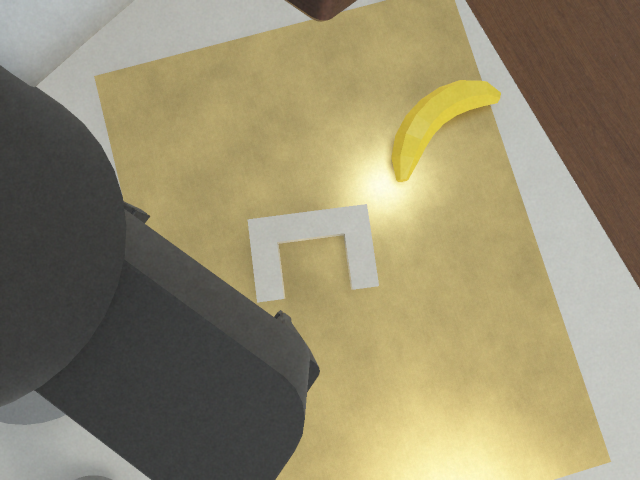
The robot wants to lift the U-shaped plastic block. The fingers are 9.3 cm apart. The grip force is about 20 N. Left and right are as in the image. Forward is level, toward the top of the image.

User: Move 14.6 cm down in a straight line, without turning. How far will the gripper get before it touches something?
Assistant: All the way
